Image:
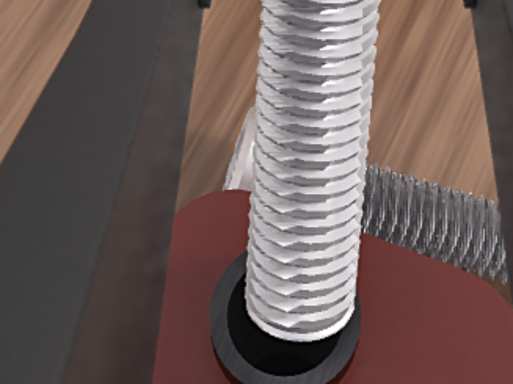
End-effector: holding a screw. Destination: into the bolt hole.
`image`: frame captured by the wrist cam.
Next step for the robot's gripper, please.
Swing the screw's tail end 34° to the near side, pivoting on its leading end. Shift the screw 2 mm left. Then guide it straight in.
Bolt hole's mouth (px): [285, 314]
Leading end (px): [299, 305]
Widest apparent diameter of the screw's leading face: 100 px
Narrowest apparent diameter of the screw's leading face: 69 px
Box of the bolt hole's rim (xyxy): [226, 255, 344, 376]
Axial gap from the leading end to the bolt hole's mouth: 4 mm
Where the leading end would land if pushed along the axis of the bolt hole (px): [298, 313]
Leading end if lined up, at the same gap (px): [285, 305]
